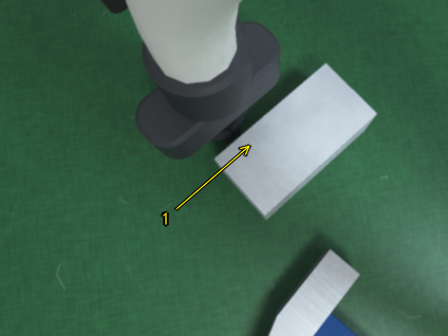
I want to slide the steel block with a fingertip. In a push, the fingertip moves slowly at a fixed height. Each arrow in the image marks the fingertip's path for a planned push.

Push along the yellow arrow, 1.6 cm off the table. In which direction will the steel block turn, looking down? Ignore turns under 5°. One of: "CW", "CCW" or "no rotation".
CW
